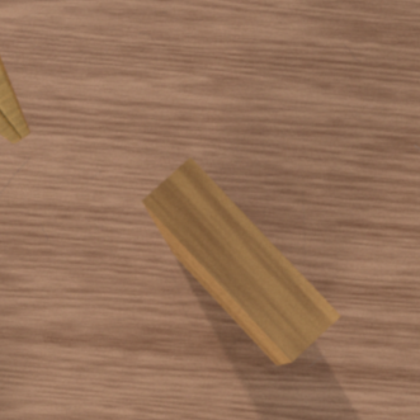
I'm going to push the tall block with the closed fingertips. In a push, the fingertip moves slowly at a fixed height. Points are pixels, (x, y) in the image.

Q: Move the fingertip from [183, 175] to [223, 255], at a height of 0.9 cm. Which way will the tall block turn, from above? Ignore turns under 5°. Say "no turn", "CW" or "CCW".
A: no turn

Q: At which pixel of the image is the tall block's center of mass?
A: [241, 279]

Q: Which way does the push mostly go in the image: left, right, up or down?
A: down
